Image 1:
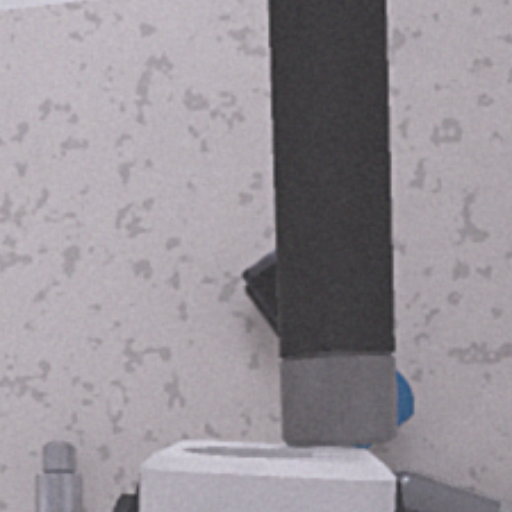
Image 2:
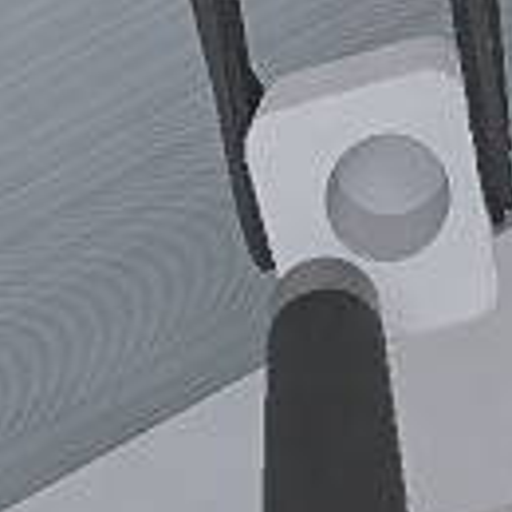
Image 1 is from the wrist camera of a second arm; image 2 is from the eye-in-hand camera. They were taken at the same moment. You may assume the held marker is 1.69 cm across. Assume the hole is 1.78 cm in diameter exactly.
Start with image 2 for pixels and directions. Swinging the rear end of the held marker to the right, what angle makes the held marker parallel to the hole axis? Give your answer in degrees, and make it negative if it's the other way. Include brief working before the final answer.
Leading end at [323, 310]
50 mm back along its center line: [332, 471]
If it were straight, that would be at [296, 465]
The difference has a component of 36.8 px to the right
At about 8.27 px/mm, that's 36.8 / 8.27 = 4.4 mm
Its rear end leans asin(4.4 / 50) = 5° that way, so its leading end points to the left
Answer: -5

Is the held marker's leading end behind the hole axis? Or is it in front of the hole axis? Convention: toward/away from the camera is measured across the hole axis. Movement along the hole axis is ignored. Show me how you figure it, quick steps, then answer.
Image 2: leading end at [323, 310], hole at [387, 199]
Image 1: leading end at [339, 444], hole at [248, 452]
Let g be the gap along the axis, d the offset away from image 2's camera, and s the offset to the right in image 2
s ≈ -6.8 mm
In image 2 it looks 16.0 mm out along the axis: 0.29 g + 0.96 d + 0.05 s = 16.0
In image 1 it looks 1.8 mm out along the axis: 1.0 g + 0.07 d + 0.03 s = 1.8
Solving: g = 0.8 mm, d = 16.8 mm
Answer: Behind

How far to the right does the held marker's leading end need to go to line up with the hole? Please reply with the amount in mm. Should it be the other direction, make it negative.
6.8

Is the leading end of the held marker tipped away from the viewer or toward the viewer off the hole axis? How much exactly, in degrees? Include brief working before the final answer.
If it were straight, the held marker would be seen about 21° from end-on
It's seen about 22° from end-on
Its rear end leans 22 - 21 = 1° away from the viewer, so its leading end points toward the viewer
Answer: Toward, 1 deg
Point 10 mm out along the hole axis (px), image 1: [252, 377]
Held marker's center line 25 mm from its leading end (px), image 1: [334, 274]
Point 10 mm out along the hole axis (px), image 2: [385, 222]
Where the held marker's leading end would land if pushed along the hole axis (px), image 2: [324, 308]
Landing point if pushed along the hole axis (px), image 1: [338, 449]

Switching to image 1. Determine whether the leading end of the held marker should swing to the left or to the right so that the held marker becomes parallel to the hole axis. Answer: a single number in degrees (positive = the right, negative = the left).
-5

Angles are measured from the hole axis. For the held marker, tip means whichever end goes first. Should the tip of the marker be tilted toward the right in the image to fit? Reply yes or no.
no
